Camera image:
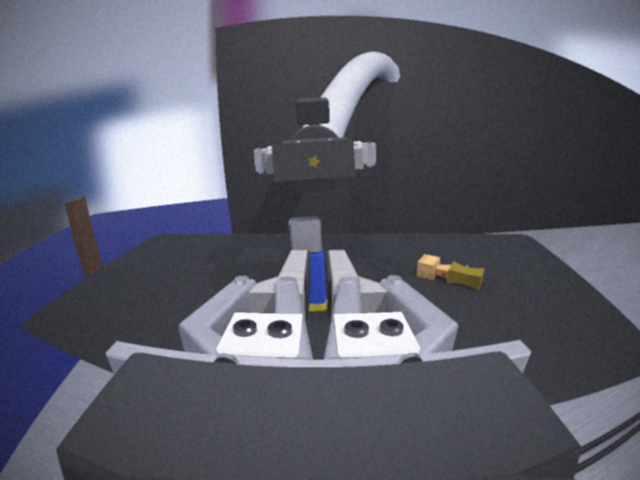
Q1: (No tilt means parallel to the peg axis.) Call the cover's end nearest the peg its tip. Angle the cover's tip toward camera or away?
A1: away
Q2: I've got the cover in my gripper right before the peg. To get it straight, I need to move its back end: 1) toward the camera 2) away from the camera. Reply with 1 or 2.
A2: 1
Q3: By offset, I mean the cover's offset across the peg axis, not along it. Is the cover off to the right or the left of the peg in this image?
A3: The right
